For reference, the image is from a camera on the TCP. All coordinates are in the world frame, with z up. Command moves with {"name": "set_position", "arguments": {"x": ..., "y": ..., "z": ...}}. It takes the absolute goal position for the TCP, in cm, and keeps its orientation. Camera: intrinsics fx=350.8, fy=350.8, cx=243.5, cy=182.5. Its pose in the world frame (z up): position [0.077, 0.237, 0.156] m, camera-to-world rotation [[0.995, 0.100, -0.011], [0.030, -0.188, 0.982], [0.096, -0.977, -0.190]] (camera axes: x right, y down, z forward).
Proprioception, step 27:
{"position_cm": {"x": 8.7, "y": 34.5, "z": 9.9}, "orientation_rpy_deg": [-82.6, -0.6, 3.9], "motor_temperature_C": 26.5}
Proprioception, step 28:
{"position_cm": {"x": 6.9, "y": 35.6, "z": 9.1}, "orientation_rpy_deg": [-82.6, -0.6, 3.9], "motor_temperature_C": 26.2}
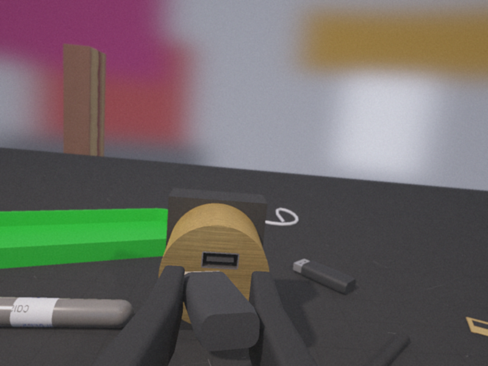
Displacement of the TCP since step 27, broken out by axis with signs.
{"x": -1.8, "y": 1.1, "z": -0.8}
